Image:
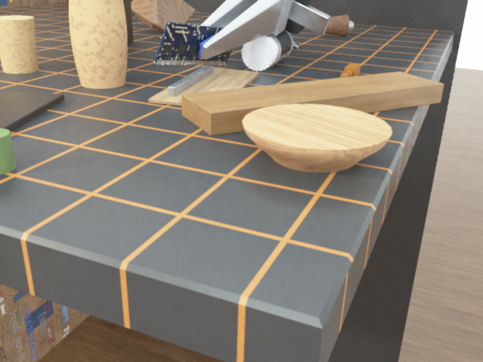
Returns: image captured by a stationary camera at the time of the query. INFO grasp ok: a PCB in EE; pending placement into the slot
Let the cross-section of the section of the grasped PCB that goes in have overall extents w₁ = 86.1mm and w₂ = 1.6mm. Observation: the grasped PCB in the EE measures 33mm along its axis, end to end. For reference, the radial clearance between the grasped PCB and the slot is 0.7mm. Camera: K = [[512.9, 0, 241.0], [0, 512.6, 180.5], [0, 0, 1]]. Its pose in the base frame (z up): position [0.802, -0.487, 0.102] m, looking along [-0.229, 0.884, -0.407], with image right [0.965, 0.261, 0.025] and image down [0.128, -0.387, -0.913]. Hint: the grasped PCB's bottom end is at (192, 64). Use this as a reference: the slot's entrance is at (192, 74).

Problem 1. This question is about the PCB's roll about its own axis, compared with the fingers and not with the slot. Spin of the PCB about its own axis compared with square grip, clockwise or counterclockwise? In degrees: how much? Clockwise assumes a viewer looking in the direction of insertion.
11 degrees clockwise
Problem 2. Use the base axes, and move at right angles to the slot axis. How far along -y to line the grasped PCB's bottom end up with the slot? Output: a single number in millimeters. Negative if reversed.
3
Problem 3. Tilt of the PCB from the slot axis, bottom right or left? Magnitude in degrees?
20 degrees left
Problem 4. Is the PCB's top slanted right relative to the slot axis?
yes
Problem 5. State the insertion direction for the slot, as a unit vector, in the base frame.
[0.00, 0.00, -1.00]
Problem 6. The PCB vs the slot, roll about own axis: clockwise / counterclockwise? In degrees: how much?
23 degrees clockwise
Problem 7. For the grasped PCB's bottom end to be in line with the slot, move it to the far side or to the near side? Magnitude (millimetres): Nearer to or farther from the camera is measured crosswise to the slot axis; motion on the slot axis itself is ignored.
Hard to tell from this view: somewhere between 17 mm to the near side and 1 mm to the near side. I'd look again from closer, or from another side.
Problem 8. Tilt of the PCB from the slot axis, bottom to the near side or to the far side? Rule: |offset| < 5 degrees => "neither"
far side
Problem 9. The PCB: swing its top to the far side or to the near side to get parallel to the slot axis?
far side
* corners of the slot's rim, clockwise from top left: (170, 86), (208, 64), (211, 64), (174, 86)
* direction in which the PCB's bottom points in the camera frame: [-0.37, 0.81, 0.45]
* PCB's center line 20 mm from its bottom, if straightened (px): (192, 39)
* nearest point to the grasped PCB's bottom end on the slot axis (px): (192, 65)
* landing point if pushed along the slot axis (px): (192, 73)
